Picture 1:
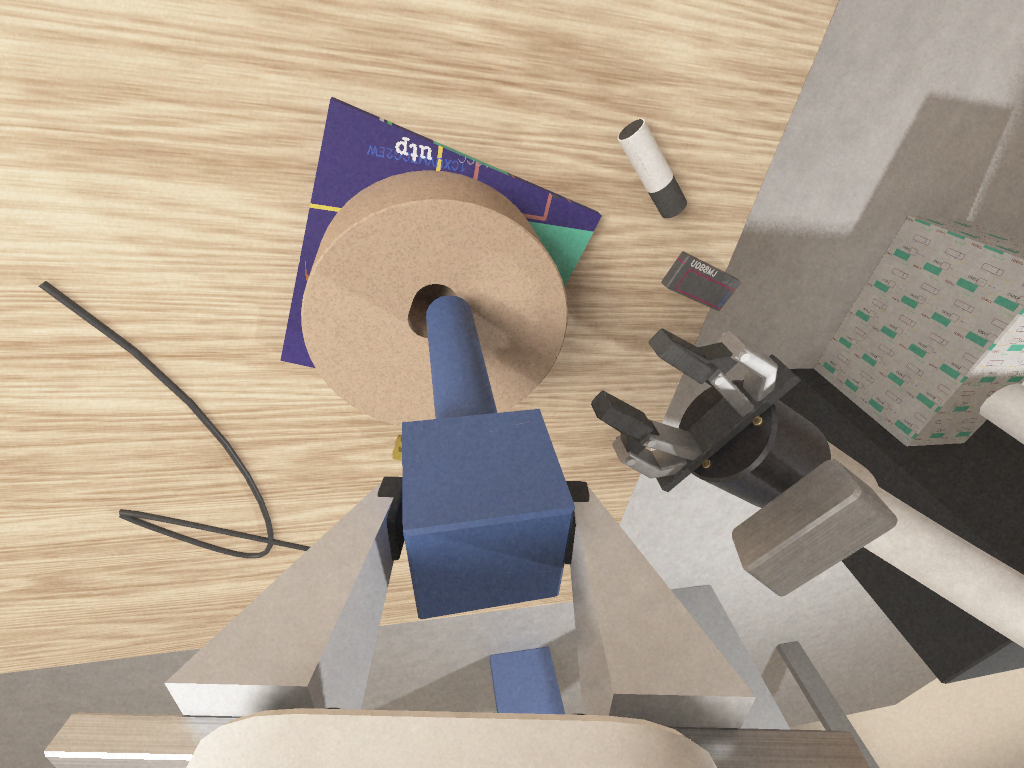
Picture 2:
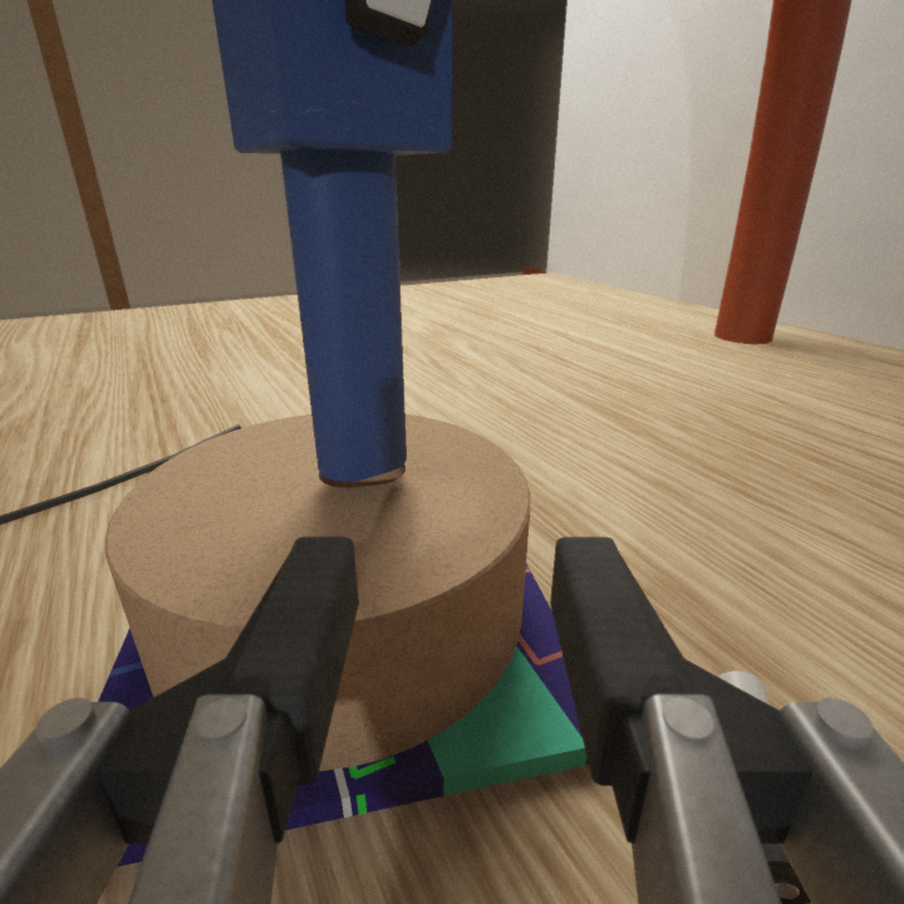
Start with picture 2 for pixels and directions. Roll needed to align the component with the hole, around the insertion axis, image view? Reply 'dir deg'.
cw 22
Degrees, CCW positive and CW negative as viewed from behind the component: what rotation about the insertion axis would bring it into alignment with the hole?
-22°
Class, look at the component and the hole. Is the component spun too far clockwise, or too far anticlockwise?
anticlockwise
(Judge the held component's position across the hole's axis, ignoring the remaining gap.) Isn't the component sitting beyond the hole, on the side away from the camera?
No
